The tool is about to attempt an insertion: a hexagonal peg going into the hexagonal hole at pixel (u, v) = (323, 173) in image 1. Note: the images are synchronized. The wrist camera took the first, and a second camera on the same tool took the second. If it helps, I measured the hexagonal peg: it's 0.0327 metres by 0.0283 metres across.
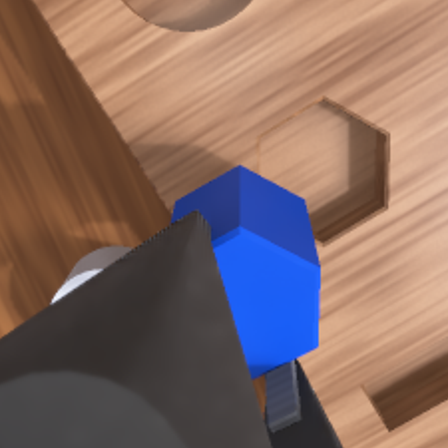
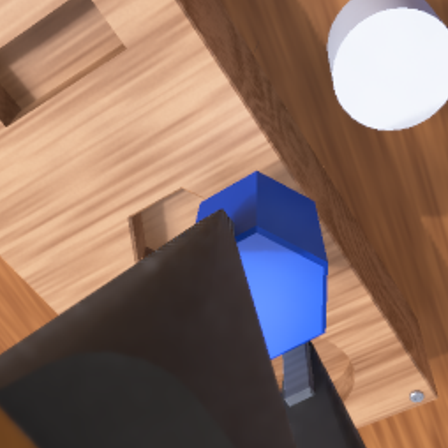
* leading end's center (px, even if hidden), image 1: (240, 233)
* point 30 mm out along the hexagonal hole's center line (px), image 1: (344, 198)
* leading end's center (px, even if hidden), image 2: (257, 230)
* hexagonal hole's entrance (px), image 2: (187, 244)
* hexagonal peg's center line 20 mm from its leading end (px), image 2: (257, 265)
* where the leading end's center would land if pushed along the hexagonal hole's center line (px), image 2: (259, 209)
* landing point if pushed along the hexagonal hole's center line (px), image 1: (239, 222)

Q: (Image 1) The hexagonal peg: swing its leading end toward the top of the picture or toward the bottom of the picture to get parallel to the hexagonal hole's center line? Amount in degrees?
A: 9 degrees down

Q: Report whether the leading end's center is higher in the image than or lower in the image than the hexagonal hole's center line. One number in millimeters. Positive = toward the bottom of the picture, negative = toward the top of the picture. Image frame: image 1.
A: 11.6

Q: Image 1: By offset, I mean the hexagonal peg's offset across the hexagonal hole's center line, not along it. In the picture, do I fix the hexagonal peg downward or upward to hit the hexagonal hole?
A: Fix it upward in the picture.

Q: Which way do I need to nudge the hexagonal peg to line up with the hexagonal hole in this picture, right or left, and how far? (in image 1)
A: Right, 19.8 mm

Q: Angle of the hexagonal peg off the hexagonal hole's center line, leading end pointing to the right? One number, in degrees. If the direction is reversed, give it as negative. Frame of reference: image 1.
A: 2

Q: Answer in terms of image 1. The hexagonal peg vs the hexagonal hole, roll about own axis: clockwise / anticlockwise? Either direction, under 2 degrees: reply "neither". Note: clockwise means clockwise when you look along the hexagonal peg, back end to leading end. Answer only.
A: neither

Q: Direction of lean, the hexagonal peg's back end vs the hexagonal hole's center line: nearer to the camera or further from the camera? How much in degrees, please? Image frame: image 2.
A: 9 degrees nearer
